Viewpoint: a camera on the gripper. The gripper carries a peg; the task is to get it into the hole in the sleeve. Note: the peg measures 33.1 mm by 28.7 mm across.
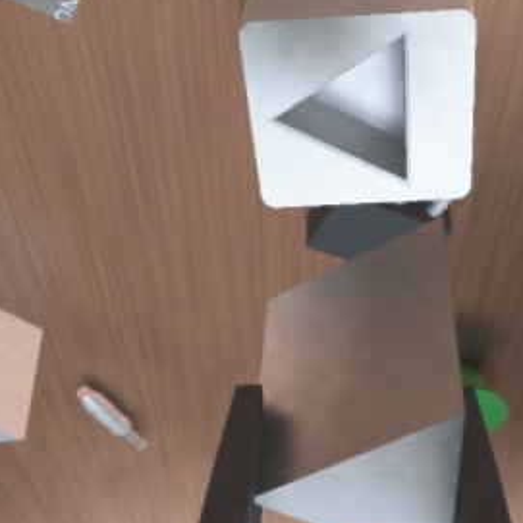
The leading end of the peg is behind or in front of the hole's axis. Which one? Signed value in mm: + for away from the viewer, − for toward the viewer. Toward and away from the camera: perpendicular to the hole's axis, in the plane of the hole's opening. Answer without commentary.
-0.6

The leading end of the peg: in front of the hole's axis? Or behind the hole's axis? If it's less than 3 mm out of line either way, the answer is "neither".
neither

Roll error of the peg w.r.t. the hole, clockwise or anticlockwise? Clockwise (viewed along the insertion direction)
Clockwise

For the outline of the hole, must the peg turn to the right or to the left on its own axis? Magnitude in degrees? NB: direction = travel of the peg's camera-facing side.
3.3° left

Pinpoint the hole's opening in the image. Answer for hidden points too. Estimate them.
[361, 116]

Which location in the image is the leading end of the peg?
[380, 300]

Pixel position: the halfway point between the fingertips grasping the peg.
[355, 412]

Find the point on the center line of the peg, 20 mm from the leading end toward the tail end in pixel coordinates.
[382, 377]

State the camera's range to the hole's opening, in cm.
22.5 cm

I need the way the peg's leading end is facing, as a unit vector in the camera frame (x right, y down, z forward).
[0.00, -0.72, 0.70]

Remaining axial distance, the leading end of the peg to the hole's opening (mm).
67.9 mm

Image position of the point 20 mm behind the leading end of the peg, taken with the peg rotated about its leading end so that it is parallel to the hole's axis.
[382, 377]

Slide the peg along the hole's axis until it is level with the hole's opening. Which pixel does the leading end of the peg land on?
[374, 113]

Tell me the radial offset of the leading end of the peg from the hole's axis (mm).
2.9
